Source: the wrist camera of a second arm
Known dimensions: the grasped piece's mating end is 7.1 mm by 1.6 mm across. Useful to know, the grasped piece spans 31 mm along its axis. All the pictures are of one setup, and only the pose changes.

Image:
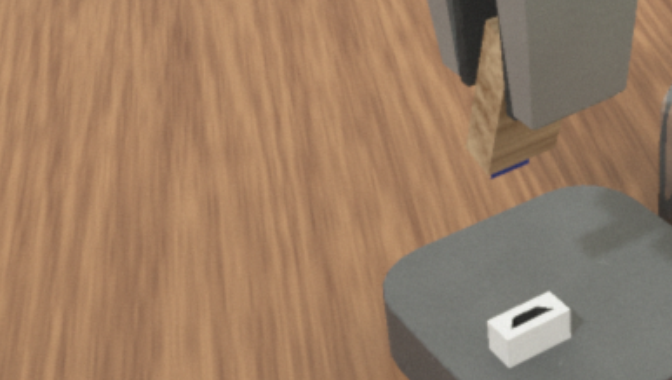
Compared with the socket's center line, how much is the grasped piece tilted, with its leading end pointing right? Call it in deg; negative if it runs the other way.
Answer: -10

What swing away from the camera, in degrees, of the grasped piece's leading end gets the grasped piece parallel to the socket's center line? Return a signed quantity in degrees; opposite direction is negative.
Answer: -16

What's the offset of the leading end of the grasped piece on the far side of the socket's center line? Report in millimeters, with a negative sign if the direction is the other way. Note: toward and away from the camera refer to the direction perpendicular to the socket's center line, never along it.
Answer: 4.1

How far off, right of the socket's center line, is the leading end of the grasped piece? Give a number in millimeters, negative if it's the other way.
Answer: -2.2

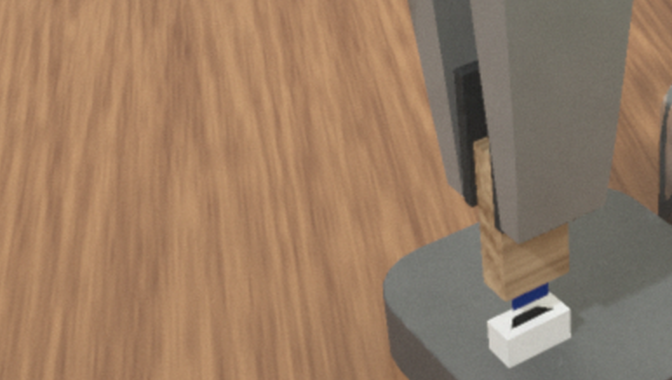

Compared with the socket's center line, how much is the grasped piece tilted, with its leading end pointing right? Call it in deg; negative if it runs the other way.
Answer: 0

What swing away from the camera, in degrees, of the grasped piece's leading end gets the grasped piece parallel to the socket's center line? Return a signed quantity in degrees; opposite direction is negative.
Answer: 0

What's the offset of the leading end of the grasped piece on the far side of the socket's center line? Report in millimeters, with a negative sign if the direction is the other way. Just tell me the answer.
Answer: 0.0

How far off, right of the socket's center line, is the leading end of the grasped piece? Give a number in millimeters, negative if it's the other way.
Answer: 0.0

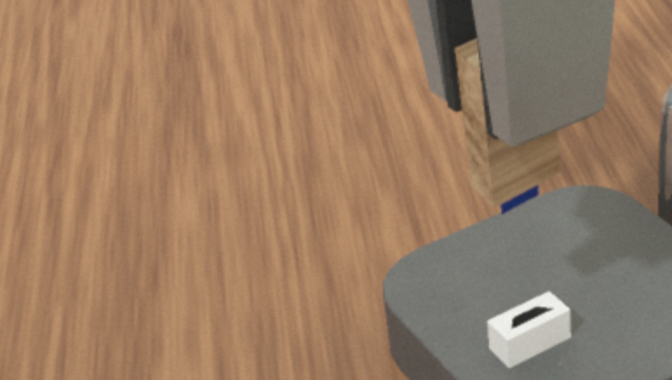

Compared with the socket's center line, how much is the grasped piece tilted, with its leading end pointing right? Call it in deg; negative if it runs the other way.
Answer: 1

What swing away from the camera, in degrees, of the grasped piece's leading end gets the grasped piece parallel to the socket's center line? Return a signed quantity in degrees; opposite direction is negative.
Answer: -9

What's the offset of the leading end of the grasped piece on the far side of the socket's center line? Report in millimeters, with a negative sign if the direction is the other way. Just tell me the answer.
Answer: 2.0

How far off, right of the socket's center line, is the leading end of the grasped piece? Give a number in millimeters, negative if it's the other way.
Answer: -0.8

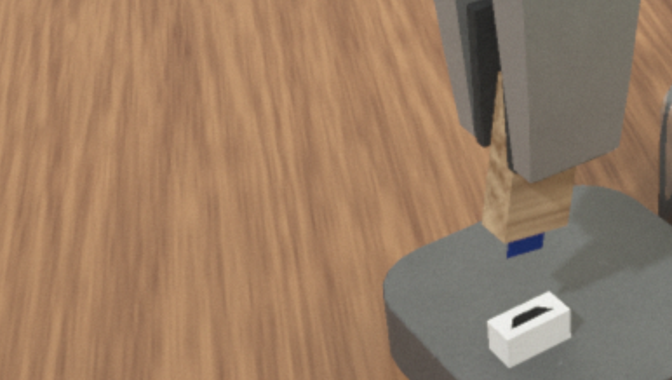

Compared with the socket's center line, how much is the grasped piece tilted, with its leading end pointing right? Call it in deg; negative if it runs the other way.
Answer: -9

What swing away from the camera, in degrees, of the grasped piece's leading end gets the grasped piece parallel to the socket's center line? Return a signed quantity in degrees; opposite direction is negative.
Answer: 5

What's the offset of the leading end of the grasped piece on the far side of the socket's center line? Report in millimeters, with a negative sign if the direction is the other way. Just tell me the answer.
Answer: 2.1

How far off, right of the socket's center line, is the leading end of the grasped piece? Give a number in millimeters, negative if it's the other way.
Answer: -0.6

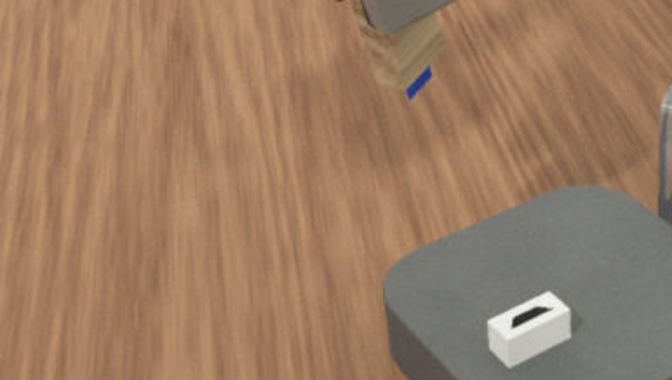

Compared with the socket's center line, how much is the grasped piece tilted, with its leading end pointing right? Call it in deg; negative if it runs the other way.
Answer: 8

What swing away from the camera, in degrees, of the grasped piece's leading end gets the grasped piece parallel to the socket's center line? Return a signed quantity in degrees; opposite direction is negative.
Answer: -7

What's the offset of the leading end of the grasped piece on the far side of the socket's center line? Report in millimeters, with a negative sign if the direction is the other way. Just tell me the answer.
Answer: 31.4

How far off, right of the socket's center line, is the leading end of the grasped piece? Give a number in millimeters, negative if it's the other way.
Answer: -15.5

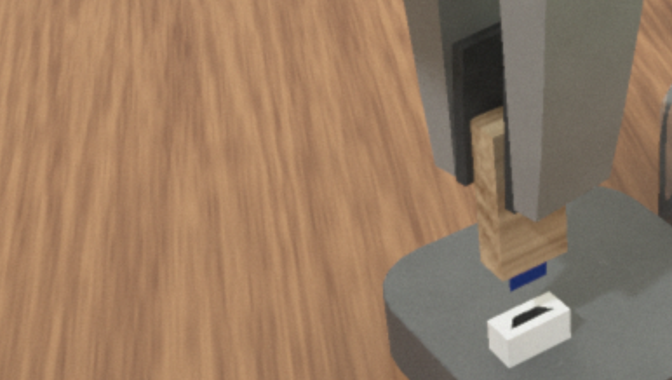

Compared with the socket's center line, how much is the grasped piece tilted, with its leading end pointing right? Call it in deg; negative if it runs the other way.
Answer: 0

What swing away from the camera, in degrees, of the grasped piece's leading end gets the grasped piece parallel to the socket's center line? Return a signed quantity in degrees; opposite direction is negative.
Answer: 0

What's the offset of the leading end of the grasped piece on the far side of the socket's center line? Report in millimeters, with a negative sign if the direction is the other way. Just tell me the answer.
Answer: -0.2

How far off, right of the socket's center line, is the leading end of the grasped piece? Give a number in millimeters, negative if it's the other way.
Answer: -0.2

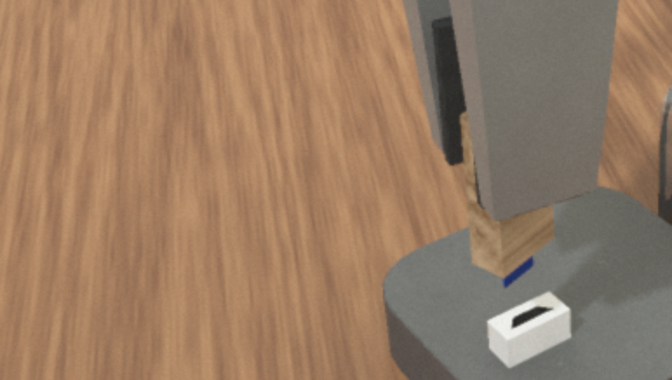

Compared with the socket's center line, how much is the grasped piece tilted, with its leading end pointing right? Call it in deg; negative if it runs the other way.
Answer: 0

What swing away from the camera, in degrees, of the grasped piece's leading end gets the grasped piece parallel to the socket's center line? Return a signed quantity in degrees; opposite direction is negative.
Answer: 0

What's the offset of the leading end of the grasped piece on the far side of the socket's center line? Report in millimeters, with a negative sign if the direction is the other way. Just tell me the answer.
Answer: -3.7

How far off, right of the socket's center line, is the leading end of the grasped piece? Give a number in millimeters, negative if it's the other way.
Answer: -1.8

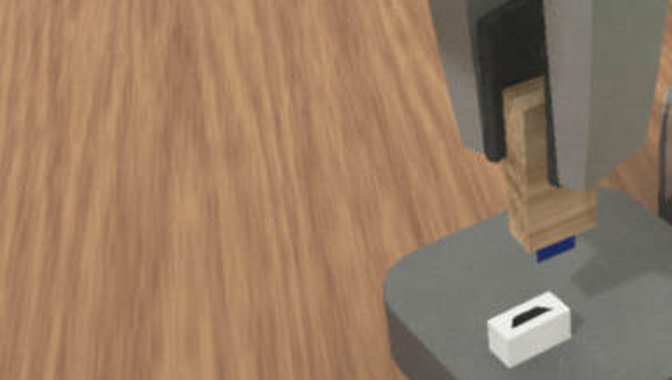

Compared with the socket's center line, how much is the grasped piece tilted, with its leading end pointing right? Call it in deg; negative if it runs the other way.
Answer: 0

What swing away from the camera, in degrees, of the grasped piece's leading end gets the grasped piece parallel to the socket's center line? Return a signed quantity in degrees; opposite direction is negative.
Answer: -2

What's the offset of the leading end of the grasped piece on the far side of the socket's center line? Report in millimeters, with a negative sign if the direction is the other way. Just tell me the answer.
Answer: 2.1

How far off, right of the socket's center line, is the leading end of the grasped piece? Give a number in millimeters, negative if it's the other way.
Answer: 4.4
